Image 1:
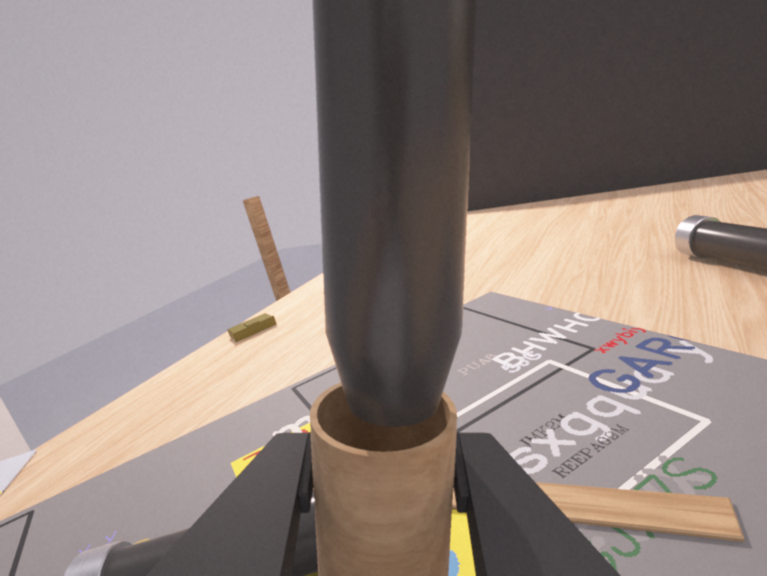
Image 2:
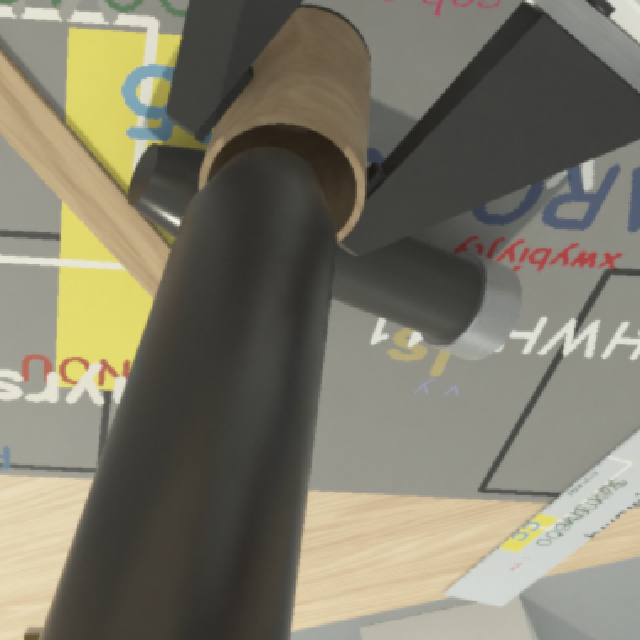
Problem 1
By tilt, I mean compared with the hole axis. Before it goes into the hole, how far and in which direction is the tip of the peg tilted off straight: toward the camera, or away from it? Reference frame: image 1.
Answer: 2° toward the camera

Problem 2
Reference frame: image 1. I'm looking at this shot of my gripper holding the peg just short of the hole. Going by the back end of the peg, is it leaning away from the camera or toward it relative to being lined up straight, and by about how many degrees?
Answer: Away from the camera, 2°

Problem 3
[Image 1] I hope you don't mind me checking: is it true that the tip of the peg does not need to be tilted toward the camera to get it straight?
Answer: Yes

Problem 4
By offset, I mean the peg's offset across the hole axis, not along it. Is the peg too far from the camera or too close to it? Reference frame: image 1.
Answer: Too far from the camera, by 1 mm.

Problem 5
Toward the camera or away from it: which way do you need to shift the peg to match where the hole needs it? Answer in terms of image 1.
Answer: Toward

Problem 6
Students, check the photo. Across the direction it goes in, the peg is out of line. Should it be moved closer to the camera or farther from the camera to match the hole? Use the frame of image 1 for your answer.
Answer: Closer

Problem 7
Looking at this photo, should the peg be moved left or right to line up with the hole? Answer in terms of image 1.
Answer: It should be moved left.

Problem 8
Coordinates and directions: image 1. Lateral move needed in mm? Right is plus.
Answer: -2 mm

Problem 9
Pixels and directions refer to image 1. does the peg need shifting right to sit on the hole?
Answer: no
